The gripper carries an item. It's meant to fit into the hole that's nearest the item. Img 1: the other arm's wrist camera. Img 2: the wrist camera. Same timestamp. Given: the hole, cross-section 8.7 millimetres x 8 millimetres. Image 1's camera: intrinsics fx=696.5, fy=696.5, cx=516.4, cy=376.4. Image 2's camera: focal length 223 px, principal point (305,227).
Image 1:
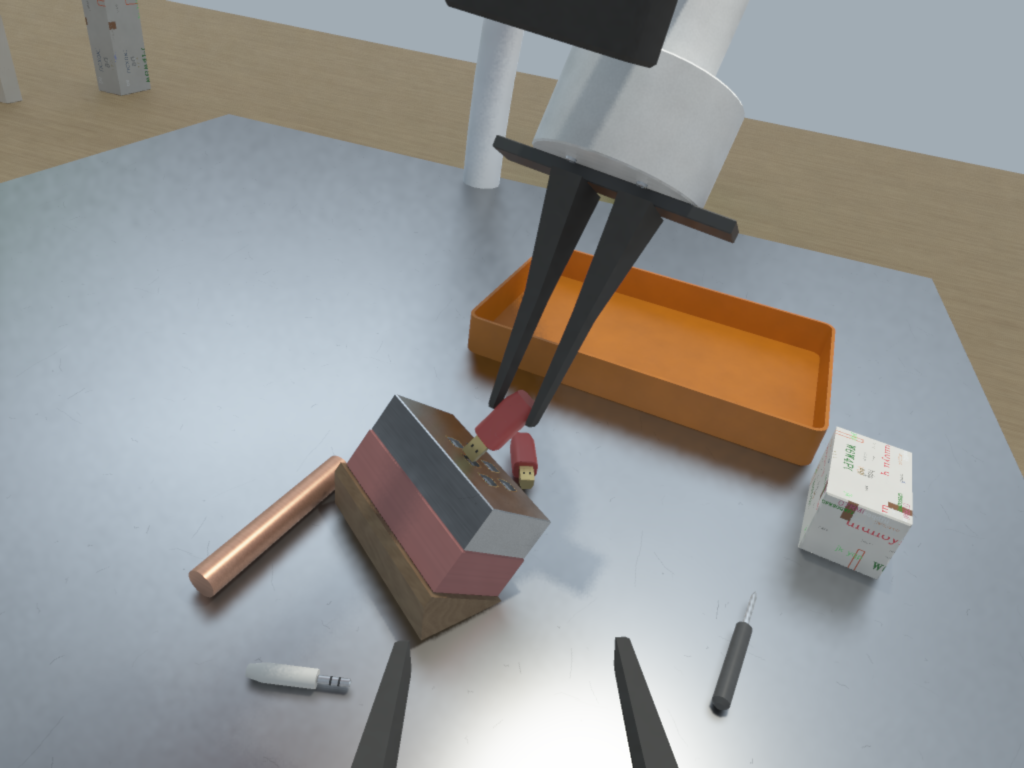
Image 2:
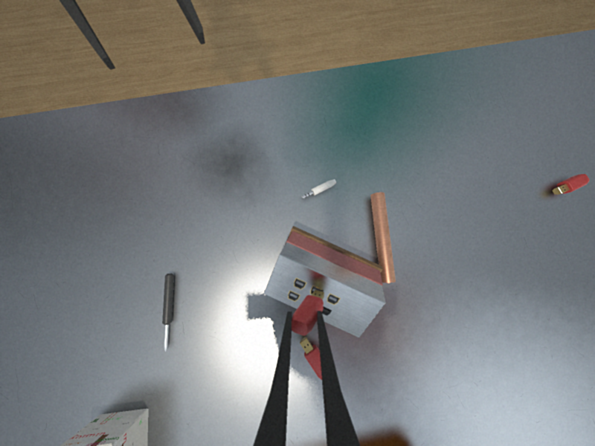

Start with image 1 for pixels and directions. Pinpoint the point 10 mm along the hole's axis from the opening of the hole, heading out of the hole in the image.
(483,444)
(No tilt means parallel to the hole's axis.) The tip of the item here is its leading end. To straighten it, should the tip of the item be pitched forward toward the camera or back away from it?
The tip should be pitched forward toward the camera.
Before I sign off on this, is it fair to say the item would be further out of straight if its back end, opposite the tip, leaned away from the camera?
No
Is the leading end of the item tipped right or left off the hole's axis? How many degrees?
left, 9.9°
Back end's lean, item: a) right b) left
a
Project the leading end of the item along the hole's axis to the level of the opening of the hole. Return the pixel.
(468,457)
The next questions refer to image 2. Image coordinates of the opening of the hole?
(316,291)
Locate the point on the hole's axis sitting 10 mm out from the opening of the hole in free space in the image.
(314,299)
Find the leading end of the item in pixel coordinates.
(319,294)
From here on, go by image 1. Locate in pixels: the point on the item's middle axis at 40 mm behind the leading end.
(526,400)
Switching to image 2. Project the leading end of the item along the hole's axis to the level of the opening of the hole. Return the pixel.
(319,293)
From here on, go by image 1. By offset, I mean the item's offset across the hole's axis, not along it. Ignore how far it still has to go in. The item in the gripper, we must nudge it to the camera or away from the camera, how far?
To the camera, 2 mm.
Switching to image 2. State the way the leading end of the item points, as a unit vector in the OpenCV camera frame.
[0.38, -0.26, 0.89]
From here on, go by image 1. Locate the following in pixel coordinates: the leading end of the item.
(470,455)
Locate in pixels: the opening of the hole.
(472,461)
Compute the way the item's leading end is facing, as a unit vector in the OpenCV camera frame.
[-0.68, 0.67, 0.30]
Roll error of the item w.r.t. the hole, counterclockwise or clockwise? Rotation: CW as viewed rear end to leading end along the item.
counterclockwise
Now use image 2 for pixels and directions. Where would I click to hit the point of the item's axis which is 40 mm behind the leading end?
(299,326)
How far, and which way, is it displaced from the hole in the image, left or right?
3 mm right
